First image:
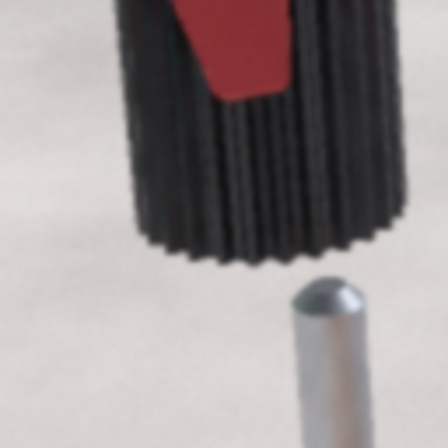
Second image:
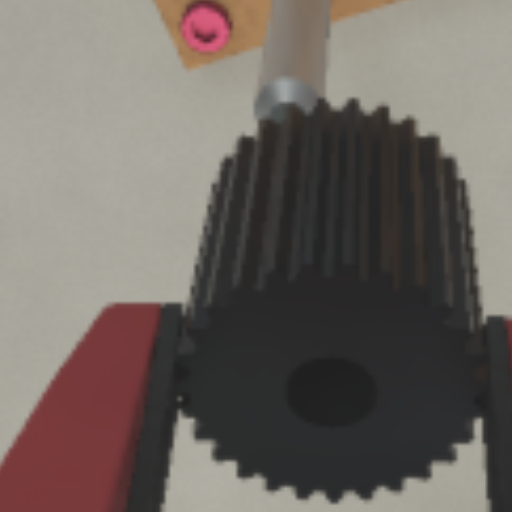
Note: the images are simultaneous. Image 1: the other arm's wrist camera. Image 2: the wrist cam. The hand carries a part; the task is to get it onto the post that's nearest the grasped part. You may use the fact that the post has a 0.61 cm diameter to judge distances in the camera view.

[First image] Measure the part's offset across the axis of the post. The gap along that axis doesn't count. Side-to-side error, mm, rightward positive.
-3.9 mm

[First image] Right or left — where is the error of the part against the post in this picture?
Left

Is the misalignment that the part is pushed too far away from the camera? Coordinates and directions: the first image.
No
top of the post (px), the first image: (327, 284)
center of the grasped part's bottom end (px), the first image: (272, 210)
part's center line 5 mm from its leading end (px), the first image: (267, 150)
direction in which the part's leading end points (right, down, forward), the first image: [0.05, 0.95, 0.29]
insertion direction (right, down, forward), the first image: [0.05, 0.95, 0.30]
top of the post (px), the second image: (288, 119)
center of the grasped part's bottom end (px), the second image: (339, 216)
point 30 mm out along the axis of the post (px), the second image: (262, 340)
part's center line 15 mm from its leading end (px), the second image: (334, 331)
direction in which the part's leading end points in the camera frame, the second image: [0.03, -0.64, 0.77]
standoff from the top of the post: 9.0 mm
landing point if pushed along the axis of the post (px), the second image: (342, 160)
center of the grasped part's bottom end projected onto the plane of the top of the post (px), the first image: (280, 313)
